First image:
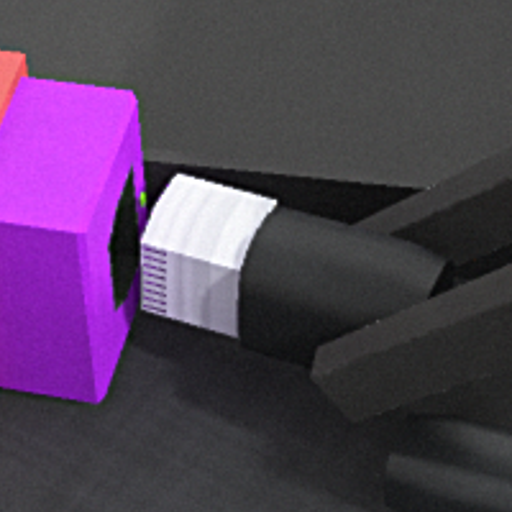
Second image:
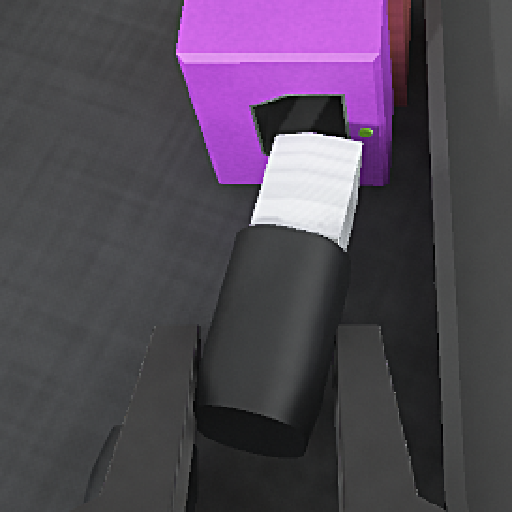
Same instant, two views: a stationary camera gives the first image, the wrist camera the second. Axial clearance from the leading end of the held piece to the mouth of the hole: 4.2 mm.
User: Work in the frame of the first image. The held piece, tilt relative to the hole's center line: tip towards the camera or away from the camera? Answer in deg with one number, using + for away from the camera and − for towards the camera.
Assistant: +6.1

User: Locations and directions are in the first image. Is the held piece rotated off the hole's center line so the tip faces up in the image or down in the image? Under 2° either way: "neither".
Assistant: Up

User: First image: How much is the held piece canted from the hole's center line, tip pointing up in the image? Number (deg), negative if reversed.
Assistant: +7.0

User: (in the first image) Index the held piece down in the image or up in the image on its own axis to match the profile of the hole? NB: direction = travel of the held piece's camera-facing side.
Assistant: Down

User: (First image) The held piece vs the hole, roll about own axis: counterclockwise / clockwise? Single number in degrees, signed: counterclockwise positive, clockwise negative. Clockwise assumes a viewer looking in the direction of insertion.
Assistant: -5.9

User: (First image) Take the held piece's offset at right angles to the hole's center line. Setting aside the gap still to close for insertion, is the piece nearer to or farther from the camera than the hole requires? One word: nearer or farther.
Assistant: farther

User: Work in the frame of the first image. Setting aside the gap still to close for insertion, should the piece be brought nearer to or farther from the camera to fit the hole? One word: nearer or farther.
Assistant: nearer

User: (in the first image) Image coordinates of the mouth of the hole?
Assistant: (124, 245)

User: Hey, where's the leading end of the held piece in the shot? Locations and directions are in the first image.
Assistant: (158, 248)

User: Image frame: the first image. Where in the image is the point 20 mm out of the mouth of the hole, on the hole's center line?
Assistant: (264, 266)

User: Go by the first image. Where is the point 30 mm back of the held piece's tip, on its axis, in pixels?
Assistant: (360, 306)

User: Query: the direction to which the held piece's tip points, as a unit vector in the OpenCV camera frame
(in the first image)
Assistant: [-0.88, -0.28, 0.40]

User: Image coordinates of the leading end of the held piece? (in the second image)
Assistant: (318, 164)

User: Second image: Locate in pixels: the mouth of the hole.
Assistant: (302, 131)

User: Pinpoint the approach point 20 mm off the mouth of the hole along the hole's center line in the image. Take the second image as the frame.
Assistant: (292, 256)

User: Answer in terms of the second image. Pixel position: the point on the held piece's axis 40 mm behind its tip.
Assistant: (249, 430)

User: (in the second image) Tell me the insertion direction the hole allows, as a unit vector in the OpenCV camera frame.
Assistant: [0.07, -0.86, 0.51]

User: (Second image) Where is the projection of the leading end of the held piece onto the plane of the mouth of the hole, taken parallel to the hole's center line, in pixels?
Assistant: (320, 139)

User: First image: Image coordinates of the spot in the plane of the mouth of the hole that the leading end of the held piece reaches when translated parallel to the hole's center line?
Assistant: (129, 244)
